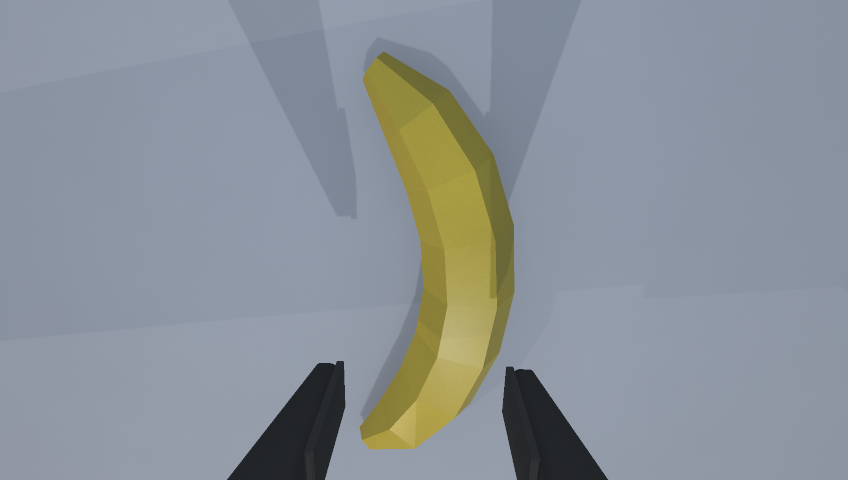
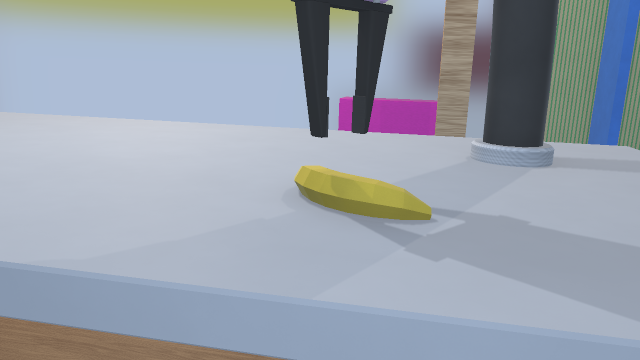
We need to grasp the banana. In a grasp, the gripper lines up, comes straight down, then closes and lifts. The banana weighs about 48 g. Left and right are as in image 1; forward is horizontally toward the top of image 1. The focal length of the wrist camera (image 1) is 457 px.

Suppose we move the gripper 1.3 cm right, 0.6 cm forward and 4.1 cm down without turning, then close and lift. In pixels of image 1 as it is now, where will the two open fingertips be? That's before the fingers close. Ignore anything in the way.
(409, 288) and (527, 291)

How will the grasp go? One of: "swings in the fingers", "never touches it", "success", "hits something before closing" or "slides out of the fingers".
success
